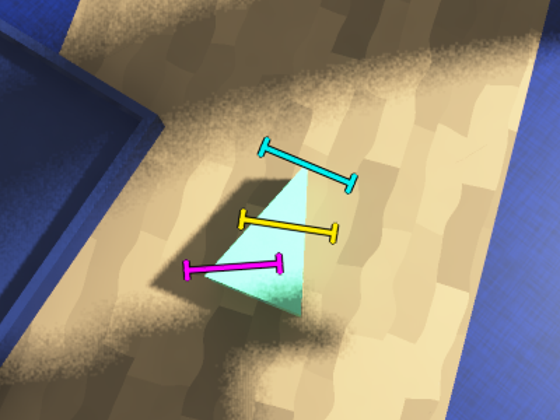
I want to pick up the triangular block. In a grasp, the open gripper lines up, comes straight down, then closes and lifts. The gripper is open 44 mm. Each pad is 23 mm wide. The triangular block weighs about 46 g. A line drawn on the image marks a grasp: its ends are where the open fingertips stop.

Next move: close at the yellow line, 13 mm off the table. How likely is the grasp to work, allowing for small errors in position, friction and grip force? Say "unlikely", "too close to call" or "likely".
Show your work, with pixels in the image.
Open fingertips: (242, 219) and (334, 233)
Way in: clear.
The fingers overlap it by 22 mm from their tips.
Width at the pads: 27 mm
Once gripped, the pads press on it about 20° from head-on.
Weight: about 46 g
Center of mass: (273, 254), 14 mm horizontally from the middle of where it's gripped
The pads can hold that.
Answer: likely
